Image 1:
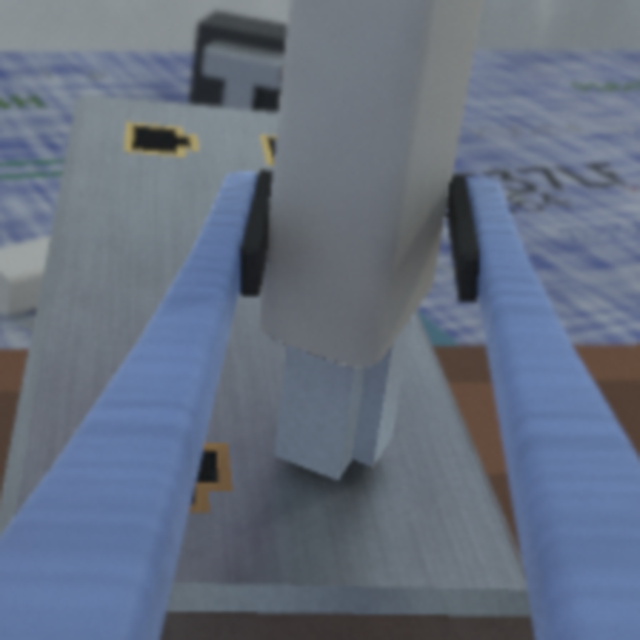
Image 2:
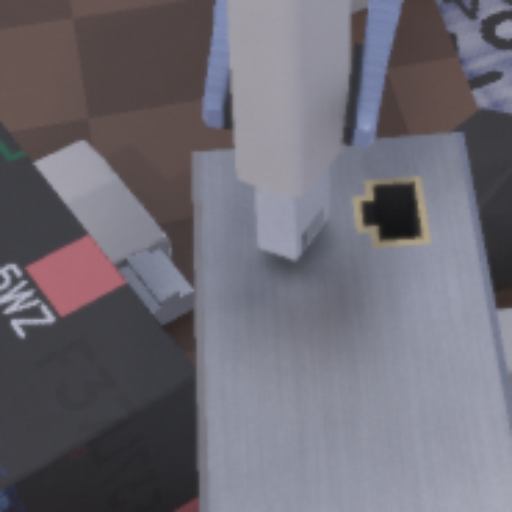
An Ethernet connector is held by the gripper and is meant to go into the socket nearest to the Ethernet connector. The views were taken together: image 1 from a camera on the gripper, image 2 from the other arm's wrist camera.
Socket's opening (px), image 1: [155, 464]
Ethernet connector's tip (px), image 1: [330, 433]
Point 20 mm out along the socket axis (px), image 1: [178, 267]
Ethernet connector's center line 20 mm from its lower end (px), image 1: [354, 261]
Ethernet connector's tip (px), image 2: [294, 233]
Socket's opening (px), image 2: [397, 211]
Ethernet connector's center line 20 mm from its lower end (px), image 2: [292, 132]
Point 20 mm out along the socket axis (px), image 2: [397, 125]
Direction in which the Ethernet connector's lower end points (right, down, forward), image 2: [-0.05, 0.72, 0.69]
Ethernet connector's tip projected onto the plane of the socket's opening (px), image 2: [295, 239]
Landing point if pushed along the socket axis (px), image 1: [328, 447]
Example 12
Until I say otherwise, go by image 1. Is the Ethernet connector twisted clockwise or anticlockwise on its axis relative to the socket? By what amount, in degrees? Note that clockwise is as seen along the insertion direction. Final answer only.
31° clockwise
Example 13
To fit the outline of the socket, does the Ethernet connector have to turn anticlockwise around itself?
Yes
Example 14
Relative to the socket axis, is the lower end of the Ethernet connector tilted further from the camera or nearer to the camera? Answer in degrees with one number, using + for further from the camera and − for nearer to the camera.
9
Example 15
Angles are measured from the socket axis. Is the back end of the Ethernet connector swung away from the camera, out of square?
No
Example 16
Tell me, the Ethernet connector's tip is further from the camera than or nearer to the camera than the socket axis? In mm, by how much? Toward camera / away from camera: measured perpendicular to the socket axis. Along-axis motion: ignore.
6.5 mm further
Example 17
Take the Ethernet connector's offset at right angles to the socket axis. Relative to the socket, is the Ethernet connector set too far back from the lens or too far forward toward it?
Too far back from the lens, 6.5 mm.
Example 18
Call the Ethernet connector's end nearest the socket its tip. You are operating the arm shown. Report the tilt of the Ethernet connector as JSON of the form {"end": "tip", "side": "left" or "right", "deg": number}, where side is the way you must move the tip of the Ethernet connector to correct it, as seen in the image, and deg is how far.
{"end": "tip", "side": "left", "deg": 2}
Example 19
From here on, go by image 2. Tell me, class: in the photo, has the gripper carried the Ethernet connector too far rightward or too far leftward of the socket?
It has carried it too far leftward.
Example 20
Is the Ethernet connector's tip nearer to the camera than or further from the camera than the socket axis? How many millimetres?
4.9 mm nearer
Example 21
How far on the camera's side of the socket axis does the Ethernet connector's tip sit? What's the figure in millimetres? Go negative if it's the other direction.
4.9
